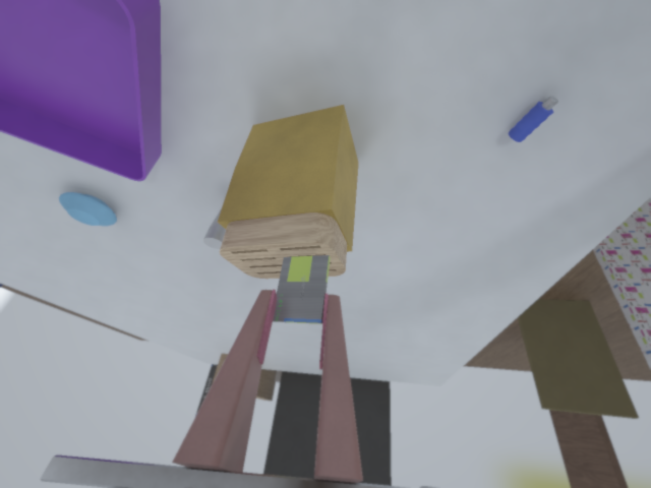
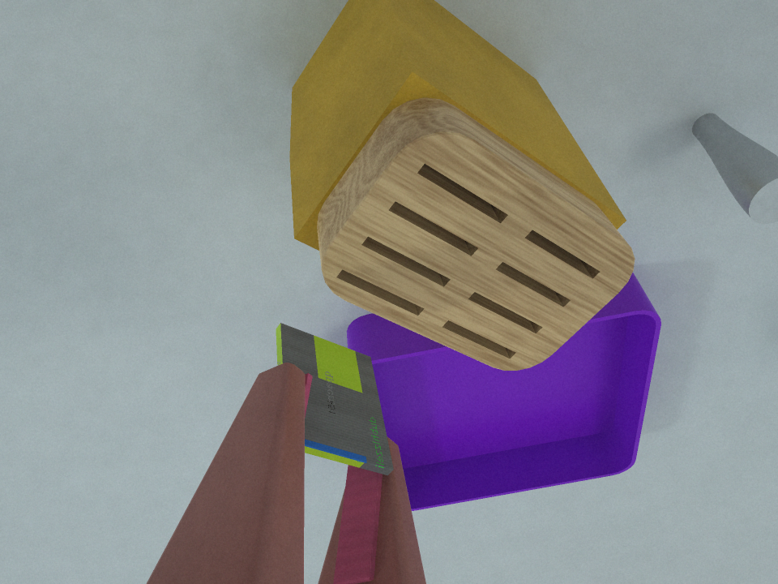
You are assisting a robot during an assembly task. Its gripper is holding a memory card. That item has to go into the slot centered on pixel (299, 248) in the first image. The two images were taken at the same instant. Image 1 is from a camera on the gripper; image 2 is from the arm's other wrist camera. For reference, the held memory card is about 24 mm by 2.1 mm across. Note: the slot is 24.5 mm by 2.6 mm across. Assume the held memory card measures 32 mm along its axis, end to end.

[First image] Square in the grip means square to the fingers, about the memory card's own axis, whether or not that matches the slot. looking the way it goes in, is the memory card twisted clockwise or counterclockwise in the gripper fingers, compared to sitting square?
counterclockwise
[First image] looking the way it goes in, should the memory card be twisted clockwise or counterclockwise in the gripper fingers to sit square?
clockwise
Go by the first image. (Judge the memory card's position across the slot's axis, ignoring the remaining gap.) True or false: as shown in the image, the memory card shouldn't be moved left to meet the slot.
False
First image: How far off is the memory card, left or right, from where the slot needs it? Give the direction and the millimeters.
4 mm right
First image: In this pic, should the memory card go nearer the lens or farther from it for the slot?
Farther
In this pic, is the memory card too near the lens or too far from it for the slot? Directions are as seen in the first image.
Too near
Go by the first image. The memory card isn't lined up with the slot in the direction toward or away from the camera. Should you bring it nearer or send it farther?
Farther
